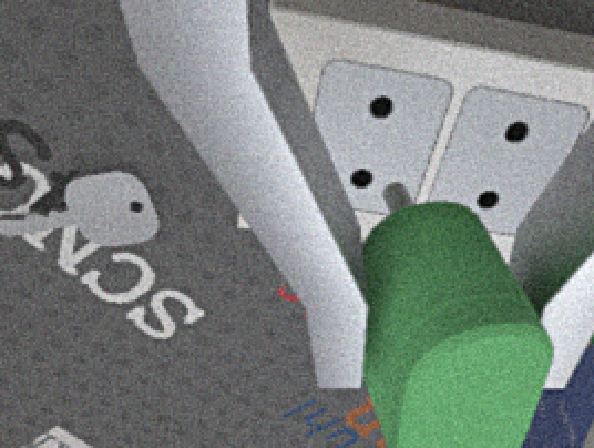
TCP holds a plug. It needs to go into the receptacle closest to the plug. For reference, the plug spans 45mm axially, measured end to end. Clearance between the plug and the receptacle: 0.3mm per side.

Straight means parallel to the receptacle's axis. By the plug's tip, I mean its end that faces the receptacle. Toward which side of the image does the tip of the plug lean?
Left
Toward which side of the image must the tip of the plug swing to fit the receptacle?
Right
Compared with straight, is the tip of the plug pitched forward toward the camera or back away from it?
The tip is pitched forward toward the camera.
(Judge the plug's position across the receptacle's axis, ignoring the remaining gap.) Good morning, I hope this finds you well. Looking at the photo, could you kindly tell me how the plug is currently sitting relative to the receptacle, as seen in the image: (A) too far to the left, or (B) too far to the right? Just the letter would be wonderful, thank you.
B
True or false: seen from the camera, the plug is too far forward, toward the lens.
True
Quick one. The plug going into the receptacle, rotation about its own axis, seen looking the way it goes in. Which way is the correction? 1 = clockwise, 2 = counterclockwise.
1
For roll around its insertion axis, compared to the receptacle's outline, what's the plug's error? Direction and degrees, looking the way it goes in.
Counterclockwise 11°
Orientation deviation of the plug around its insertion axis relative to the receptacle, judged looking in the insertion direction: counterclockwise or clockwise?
counterclockwise
